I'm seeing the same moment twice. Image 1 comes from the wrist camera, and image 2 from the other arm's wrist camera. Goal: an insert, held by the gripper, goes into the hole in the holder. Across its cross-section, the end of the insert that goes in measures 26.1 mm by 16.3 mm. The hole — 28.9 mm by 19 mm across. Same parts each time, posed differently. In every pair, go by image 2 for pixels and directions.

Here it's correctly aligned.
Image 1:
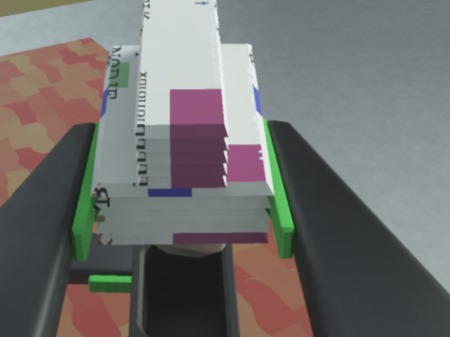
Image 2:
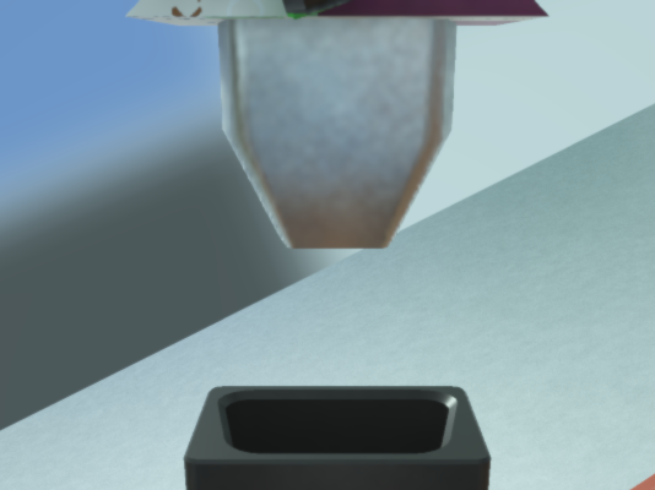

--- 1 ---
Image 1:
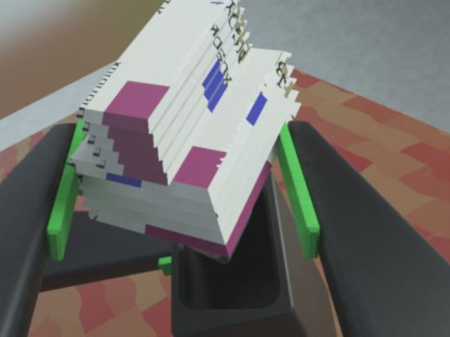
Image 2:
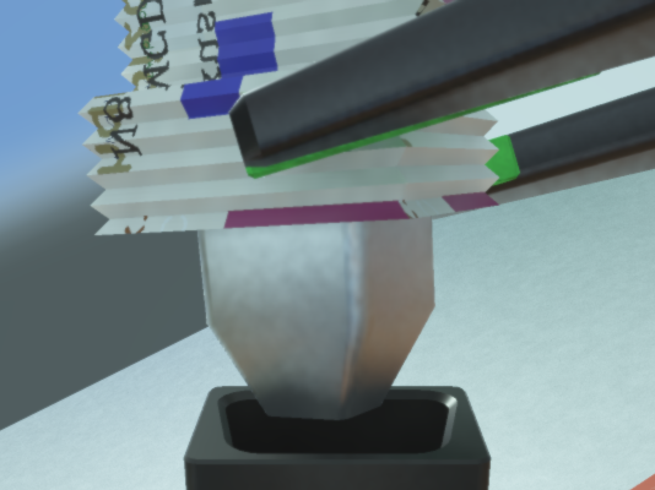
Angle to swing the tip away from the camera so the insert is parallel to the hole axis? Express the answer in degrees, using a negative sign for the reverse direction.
8
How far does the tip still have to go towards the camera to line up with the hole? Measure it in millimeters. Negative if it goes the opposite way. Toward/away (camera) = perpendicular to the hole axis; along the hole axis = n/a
0
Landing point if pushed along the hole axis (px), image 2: (319, 419)
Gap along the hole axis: 1 mm

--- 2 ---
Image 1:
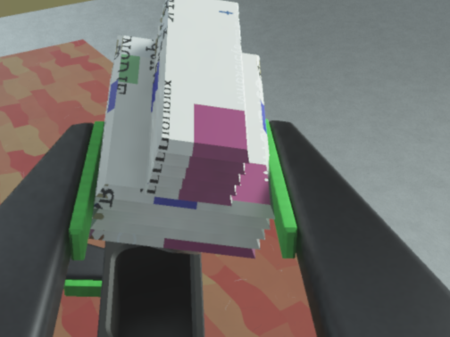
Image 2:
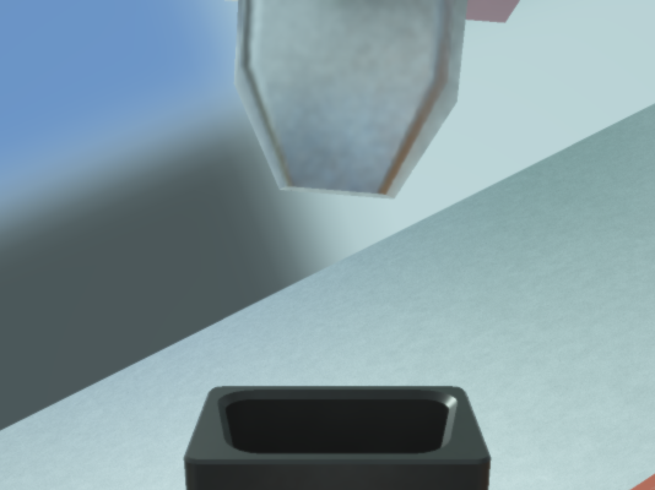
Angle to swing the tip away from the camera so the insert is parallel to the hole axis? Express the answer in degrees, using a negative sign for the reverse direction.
11
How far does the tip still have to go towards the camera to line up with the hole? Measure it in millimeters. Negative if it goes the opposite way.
2
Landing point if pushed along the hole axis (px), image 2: (336, 412)
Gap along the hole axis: 27 mm

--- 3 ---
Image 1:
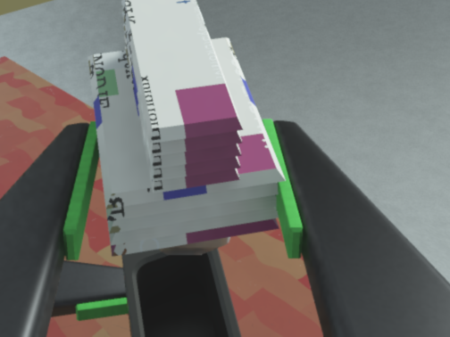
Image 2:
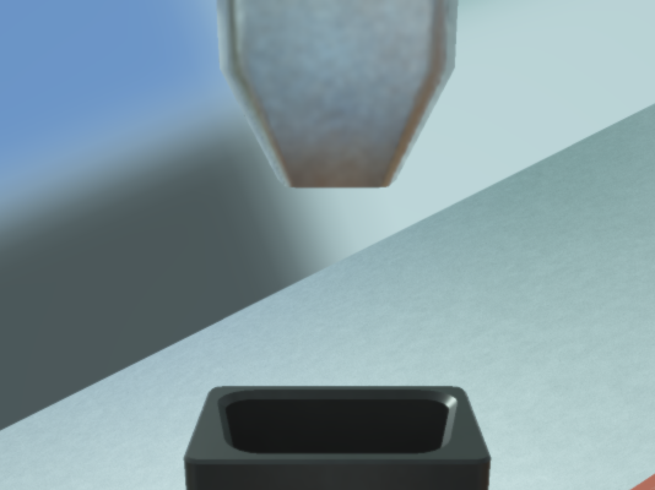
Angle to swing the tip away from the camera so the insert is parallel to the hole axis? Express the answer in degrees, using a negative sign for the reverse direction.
0
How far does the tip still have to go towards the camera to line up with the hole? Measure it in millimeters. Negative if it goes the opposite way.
0
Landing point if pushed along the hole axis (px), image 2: (337, 419)
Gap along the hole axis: 28 mm

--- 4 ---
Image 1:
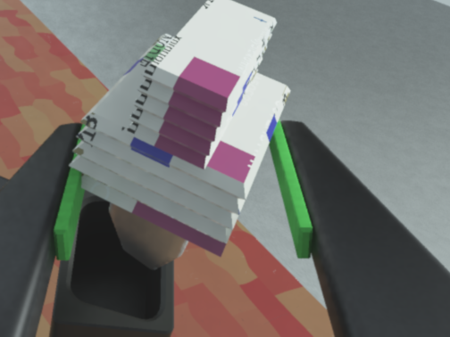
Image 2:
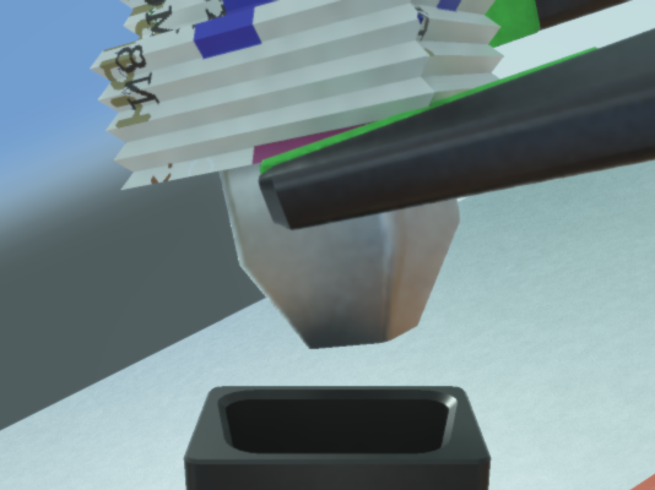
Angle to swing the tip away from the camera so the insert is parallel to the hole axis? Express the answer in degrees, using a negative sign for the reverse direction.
5
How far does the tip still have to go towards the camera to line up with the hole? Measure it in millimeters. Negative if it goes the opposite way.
5
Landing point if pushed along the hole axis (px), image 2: (357, 403)
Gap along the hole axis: 9 mm
